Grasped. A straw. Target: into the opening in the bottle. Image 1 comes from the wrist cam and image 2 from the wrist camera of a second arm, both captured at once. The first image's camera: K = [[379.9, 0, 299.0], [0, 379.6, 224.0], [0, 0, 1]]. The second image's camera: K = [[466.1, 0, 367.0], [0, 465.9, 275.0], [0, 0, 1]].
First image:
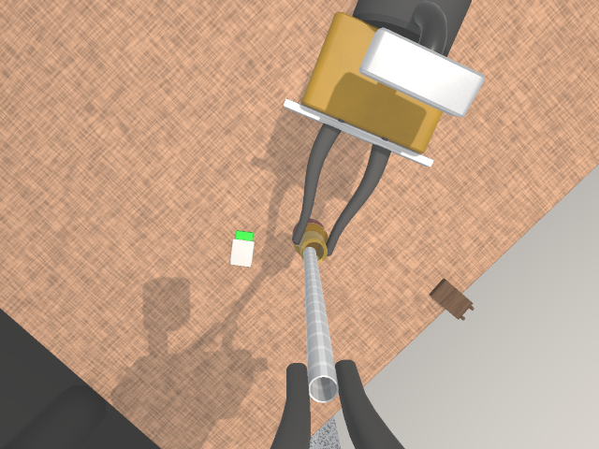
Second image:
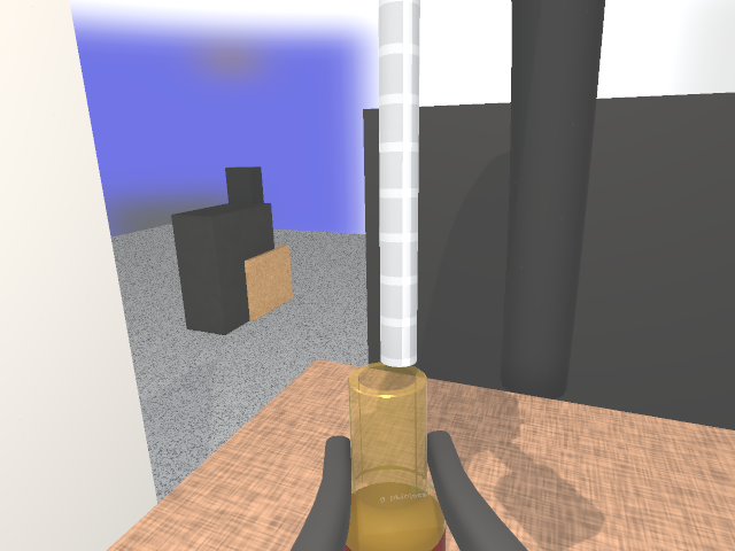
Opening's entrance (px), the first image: [313, 251]
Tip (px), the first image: [309, 253]
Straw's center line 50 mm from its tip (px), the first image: [311, 274]
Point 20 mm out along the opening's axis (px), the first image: [315, 258]
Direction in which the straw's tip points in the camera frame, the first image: [0.00, -0.18, 0.98]
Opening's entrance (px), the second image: [387, 377]
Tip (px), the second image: [398, 360]
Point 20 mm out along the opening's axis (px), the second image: [385, 301]
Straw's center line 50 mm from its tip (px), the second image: [398, 159]
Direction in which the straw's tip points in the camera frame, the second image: [0.01, 0.98, 0.19]
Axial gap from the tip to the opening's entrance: 4.0 mm
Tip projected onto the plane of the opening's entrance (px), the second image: [398, 374]
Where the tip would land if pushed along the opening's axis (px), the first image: [309, 251]
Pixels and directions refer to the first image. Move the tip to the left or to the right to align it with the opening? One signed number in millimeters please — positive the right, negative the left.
3.3
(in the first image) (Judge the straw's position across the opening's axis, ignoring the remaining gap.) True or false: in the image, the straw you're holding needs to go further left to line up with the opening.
False
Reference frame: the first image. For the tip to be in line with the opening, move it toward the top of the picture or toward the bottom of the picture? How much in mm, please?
Down, 0.1 mm
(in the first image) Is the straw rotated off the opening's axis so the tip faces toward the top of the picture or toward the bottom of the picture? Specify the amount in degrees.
Up, 1 deg
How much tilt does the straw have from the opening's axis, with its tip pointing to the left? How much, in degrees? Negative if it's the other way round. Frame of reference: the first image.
-2
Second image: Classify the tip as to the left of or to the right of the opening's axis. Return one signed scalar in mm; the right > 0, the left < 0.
3.0
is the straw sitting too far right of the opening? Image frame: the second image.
yes
